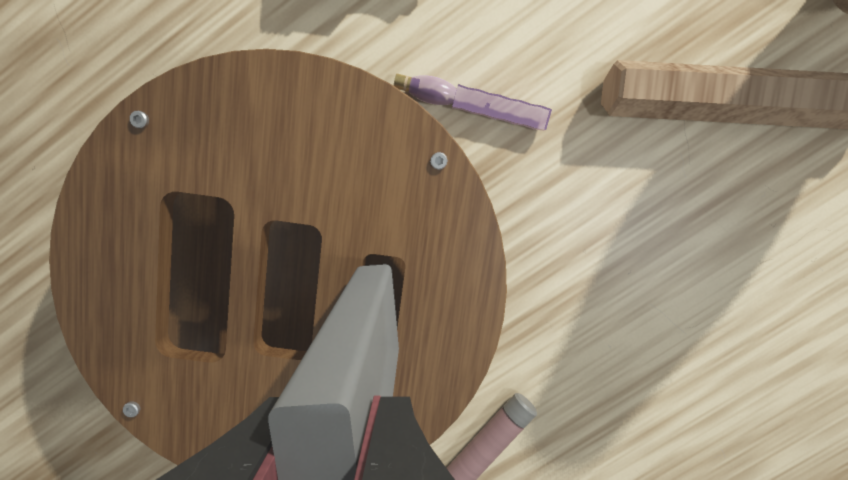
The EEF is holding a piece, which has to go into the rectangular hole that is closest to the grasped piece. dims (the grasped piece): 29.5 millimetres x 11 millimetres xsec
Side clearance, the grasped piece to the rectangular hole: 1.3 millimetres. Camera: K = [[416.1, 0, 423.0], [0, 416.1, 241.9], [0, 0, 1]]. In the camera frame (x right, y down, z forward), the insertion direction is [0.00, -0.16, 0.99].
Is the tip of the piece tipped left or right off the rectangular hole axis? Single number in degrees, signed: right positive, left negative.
-1
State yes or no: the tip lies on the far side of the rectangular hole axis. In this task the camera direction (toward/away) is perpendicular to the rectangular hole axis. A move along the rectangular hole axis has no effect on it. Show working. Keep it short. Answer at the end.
Tip at [377, 311], rectangular hole at [379, 304]
Gap along the axis ≈ 3.7 mm
Pushed straight in, it lands at [378, 307]
Its miss has a component of 3.3 px away from the camera
Scale that way ≈ 3.01 px/mm
Offset = 3.3 / 3.01 = 1.1 mm
Final answer: yes
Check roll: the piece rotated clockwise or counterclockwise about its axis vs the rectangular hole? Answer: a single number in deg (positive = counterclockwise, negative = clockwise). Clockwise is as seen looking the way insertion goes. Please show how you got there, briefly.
Across its tip, its midline runs from [360, 312] to [395, 309]
Matched to the rectangular hole, that would run from [360, 308] to [395, 313]
So it's rolled about 12° counterclockwise
Final answer: 12
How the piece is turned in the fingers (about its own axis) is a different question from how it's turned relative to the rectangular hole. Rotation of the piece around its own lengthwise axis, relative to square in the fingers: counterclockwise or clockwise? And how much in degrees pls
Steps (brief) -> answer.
Across its tip, its midline runs from [360, 312] to [395, 309]
Square in the fingers, that would run from [360, 311] to [395, 311]
So it's rolled about 4° counterclockwise
Final answer: counterclockwise, 4°
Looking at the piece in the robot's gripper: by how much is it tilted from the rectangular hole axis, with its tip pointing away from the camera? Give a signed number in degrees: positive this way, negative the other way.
-2
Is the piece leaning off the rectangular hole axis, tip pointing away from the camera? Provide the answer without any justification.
no
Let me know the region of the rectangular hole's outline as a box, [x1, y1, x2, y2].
[352, 252, 406, 353]
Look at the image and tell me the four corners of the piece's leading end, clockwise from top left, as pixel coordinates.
[355, 266], [390, 264], [399, 353], [365, 356]
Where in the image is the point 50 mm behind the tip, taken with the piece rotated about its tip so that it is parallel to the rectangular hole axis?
[348, 394]
